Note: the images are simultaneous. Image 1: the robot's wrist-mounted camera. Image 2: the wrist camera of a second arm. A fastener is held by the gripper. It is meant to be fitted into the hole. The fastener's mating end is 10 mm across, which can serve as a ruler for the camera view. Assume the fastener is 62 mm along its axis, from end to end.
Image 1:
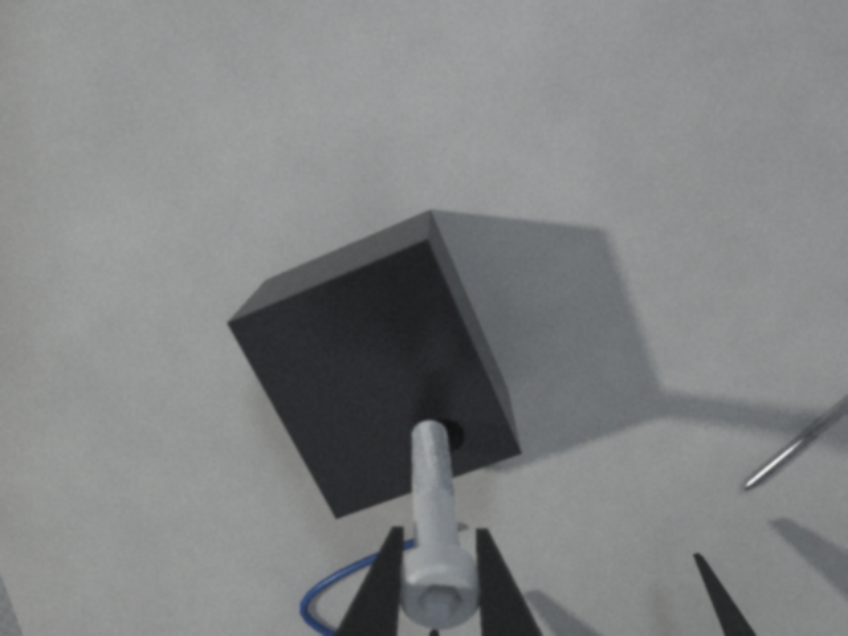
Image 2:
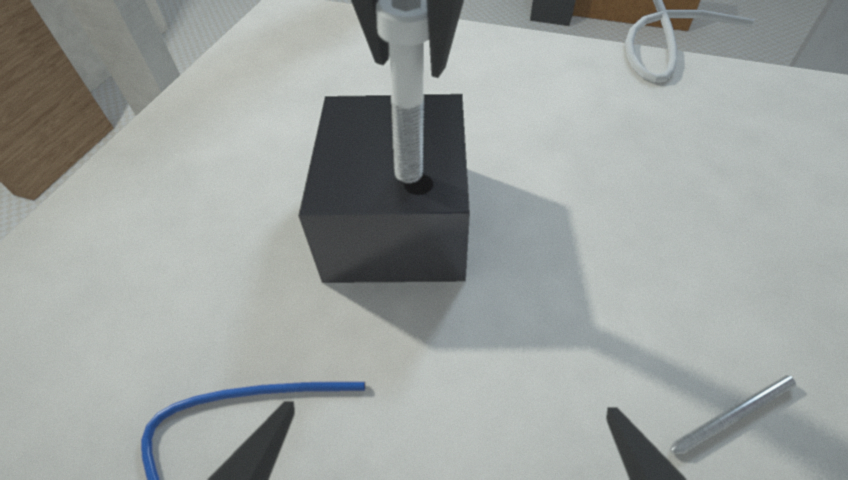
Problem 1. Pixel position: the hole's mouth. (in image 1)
[445, 436]
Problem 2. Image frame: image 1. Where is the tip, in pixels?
[429, 435]
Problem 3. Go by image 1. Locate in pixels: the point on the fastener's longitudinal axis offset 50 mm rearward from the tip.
[437, 557]
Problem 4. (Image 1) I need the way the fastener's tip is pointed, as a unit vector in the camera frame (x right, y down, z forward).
[-0.01, -0.33, 0.94]
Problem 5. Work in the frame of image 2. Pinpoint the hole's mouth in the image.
[418, 184]
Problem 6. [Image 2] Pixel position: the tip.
[408, 173]
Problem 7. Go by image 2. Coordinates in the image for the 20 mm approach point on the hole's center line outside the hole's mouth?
[416, 141]
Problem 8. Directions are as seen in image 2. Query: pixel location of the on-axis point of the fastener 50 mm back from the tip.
[406, 45]
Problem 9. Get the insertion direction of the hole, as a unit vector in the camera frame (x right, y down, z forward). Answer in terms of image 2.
[0.02, 0.62, 0.79]
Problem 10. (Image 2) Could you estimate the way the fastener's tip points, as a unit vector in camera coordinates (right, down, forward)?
[-0.02, 0.60, 0.80]
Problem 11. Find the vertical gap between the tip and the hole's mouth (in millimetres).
2.5 mm
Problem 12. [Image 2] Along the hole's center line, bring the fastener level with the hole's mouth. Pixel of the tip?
[409, 178]
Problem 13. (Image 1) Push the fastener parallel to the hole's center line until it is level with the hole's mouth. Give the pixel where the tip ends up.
[429, 431]
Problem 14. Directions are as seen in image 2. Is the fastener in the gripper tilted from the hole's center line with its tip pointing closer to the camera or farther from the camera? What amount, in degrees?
farther, 1 degree
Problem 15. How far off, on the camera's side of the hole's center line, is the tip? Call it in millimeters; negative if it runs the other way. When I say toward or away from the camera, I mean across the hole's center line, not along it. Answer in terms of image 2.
-3.4
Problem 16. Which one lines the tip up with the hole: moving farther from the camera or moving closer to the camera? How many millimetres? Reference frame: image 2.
closer, 3.4 mm
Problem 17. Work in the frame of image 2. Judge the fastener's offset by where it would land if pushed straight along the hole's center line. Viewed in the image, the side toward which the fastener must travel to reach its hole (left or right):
Right
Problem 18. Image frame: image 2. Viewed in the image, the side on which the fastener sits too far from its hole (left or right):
Left
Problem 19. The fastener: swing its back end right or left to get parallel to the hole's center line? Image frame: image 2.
left
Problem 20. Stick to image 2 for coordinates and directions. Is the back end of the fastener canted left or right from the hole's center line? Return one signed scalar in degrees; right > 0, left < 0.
3
